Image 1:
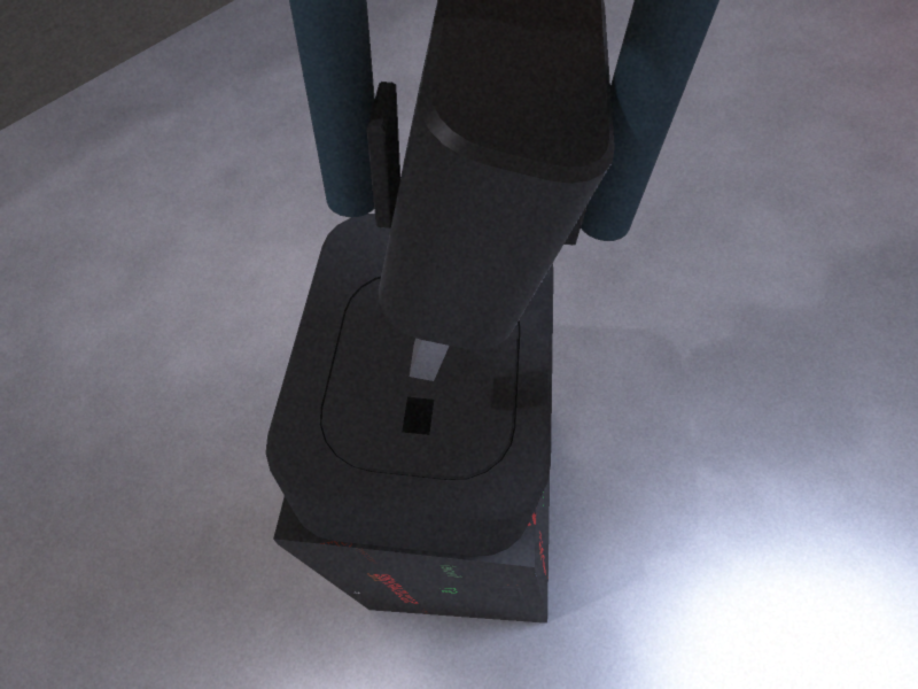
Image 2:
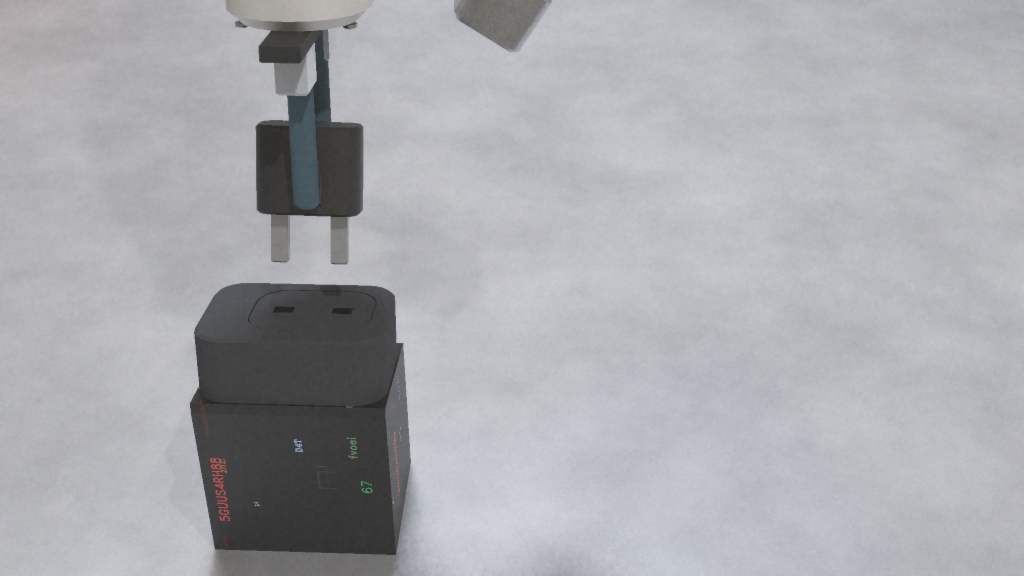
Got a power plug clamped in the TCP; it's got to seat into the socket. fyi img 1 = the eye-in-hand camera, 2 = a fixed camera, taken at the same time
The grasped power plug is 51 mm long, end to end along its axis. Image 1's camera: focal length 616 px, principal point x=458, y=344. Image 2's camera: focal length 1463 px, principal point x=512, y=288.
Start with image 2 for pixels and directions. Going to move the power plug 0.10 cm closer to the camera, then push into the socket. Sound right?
Not yet. Tilt the power plug's tail end 3 deg left and 11 deg closer to the camera, pivoting on its leading end. Then make that move, and slide it straight in.
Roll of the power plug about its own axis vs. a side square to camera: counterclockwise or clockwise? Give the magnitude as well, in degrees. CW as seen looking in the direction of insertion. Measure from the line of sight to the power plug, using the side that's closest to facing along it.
Clockwise, 10 deg
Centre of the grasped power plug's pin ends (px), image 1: x=430, y=308
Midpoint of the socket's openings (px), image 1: x=425, y=365
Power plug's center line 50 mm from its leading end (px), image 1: x=522, y=47
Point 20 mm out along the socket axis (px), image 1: x=425, y=305
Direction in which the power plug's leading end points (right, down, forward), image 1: [-0.23, 0.50, 0.84]
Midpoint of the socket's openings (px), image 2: x=313, y=310
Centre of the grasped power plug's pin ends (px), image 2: x=310, y=262
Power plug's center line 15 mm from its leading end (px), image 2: x=310, y=222
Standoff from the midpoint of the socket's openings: 1.90 cm
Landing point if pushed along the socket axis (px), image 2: x=312, y=309
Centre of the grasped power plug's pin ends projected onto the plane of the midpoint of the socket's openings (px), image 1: x=430, y=365
